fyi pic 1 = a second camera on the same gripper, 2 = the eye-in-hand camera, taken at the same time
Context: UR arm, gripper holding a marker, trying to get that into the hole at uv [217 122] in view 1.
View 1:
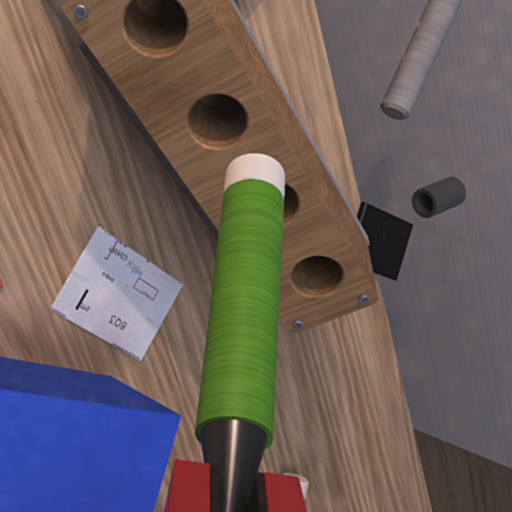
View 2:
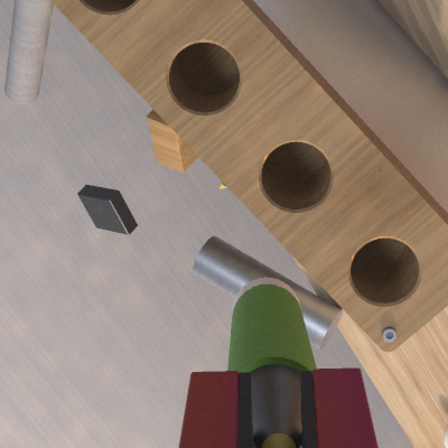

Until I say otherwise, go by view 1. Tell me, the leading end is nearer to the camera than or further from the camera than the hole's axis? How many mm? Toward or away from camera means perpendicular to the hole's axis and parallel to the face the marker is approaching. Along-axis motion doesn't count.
nearer, 17 mm
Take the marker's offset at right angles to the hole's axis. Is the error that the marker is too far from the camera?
No
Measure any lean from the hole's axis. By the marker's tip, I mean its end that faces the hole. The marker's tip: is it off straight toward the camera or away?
Toward, by 11°.
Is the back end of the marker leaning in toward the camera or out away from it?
away
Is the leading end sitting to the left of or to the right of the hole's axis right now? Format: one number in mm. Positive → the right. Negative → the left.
+13
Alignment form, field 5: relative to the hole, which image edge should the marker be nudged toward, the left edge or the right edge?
Left edge
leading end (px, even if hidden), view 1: [255, 174]
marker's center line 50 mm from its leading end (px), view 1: [244, 306]
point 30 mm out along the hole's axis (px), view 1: [214, 163]
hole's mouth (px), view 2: [296, 176]
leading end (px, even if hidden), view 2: [266, 310]
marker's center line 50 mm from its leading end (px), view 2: [270, 356]
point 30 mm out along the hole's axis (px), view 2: [299, 202]
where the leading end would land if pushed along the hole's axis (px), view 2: [265, 235]
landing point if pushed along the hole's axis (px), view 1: [254, 80]
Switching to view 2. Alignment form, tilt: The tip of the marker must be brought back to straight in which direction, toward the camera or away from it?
The tip must be brought back 11° toward the camera.
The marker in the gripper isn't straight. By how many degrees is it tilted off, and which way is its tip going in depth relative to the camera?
11°, tip away from the camera
